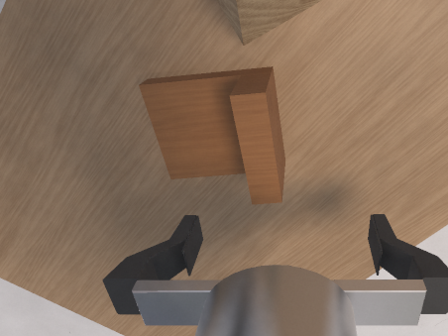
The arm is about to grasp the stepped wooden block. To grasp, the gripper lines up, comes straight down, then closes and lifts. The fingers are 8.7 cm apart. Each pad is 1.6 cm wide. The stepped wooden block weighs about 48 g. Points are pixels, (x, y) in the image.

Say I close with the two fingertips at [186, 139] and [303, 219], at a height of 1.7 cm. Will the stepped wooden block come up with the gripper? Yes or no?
No
